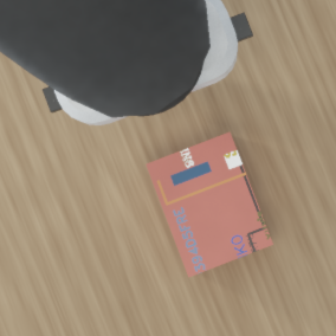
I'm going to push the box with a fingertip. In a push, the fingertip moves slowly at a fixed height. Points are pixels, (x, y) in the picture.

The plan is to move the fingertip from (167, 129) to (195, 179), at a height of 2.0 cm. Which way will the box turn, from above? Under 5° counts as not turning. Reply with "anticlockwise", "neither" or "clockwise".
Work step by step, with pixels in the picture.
In the picture, it goes mostly down.
The center of mass is at (210, 203).
The push's line passes through the center of mass.
Pushing down, through the center of mass, slides it with almost no turn.
Answer: neither
